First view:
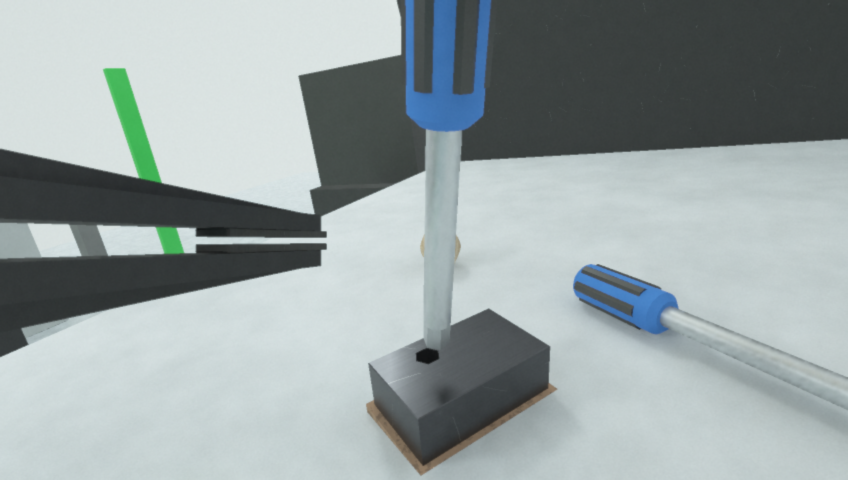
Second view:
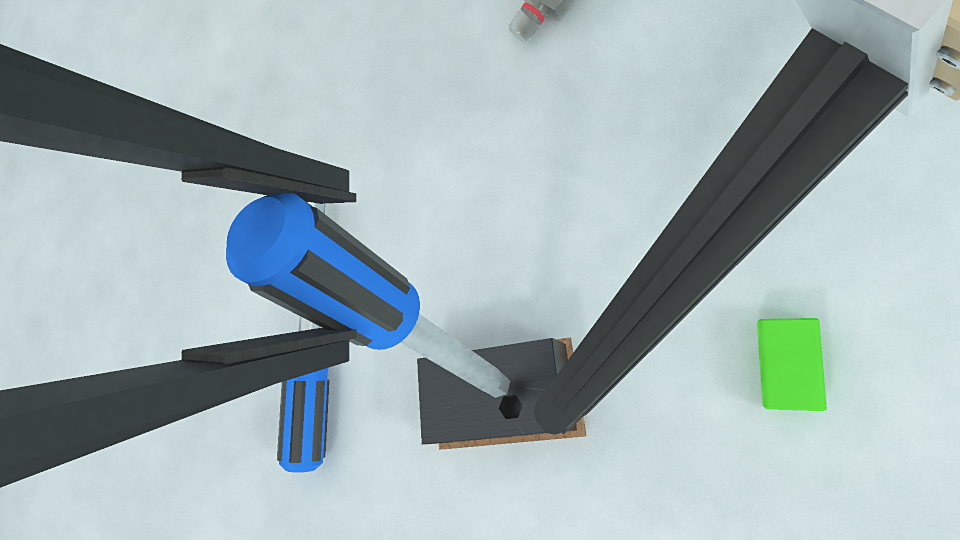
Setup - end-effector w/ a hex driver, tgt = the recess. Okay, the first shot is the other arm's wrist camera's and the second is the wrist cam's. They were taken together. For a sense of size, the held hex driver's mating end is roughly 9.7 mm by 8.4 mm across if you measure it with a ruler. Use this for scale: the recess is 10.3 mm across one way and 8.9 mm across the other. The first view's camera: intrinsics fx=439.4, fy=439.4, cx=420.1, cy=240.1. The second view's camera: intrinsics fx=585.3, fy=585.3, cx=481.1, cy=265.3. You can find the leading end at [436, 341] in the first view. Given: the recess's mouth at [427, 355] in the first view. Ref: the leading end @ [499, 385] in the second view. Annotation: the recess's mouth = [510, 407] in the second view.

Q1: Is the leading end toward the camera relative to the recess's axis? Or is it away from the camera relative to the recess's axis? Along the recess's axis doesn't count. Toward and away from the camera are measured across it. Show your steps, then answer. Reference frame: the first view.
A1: The first view: leading end at [436, 341], recess at [427, 355]
The second view: leading end at [499, 385], recess at [510, 407]
Let g be the gap along the axis, d the offset away from the first view's camera, and s the offset to the right in the first view
s ≈ 3.7 mm
In the first view it looks 4.7 mm out along the axis: 0.79 g + 0.61 d - 0.01 s = 4.7
In the second view it looks -7.6 mm across the axis (down is positive): 0.93 d - 0.37 s = -7.6
Solving: g = 11.2 mm, d = -6.7 mm
Answer: toward
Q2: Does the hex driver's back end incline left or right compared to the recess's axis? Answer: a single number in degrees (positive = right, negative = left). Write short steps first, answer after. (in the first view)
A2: Leading end at [436, 341]
50 mm back along its center line: [440, 220]
If it were straight, that would be at [426, 211]
The difference has a component of 13.0 px right
At about 3.23 px/mm, that's 13.0 / 3.23 = 4.0 mm
Its back end leans asin(4.0 / 50) = 5° that way, so its leading end points left
Answer: 5
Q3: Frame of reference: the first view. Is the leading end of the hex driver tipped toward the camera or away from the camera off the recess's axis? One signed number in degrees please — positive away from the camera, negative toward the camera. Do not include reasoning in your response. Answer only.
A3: 9
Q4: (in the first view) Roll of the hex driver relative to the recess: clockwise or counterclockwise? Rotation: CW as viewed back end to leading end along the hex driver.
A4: counterclockwise
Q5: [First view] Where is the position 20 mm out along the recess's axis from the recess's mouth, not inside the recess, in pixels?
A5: [423, 311]
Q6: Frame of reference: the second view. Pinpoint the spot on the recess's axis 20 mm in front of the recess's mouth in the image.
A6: [491, 405]
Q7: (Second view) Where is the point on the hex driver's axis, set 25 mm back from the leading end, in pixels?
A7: [473, 368]
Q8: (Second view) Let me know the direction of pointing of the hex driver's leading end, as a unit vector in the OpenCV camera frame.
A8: [0.39, 0.40, 0.83]
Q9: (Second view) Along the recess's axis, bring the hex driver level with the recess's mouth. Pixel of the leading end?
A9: [509, 387]
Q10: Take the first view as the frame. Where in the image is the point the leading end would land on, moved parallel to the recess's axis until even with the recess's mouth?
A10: [438, 366]
